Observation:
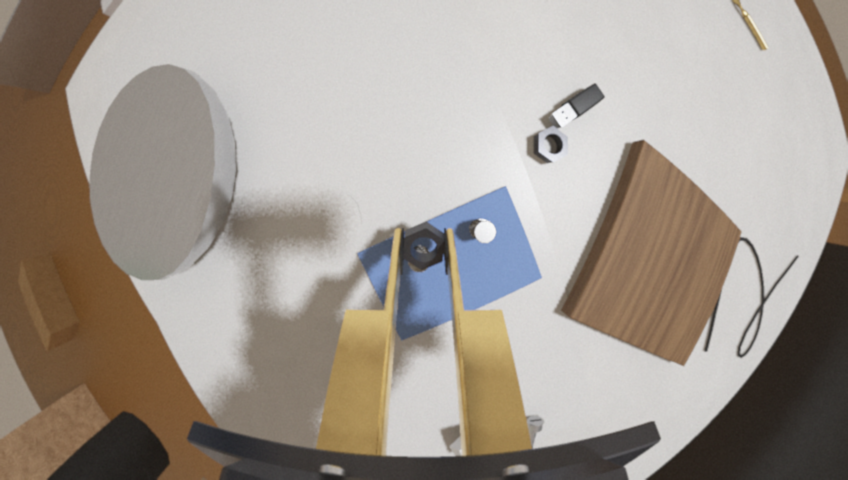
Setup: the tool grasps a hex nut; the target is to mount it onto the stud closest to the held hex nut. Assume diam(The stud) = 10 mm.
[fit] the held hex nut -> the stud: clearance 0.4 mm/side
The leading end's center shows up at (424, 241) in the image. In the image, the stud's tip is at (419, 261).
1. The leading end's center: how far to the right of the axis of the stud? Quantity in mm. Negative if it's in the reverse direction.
2
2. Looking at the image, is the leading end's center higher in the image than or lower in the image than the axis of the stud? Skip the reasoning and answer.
Higher
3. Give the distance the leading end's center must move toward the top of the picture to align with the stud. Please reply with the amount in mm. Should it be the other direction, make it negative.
-10
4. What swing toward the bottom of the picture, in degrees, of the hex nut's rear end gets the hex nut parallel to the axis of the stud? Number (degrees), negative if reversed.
-15
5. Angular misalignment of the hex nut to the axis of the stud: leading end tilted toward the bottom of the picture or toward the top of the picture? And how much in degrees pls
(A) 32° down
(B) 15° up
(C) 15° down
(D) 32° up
B
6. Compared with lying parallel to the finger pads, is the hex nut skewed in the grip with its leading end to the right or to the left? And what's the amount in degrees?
Right, 1°
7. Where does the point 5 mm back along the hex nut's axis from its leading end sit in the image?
(423, 246)
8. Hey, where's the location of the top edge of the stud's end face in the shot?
(419, 251)
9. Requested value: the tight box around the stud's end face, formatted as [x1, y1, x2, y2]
[408, 251, 430, 272]
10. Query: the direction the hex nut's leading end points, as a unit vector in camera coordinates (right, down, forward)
[0.01, -0.38, 0.92]
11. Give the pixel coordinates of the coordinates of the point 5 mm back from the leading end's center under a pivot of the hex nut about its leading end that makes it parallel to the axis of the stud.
(424, 243)
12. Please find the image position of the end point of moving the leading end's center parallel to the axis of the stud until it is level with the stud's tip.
(424, 240)
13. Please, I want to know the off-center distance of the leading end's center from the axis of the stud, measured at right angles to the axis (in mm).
10 mm
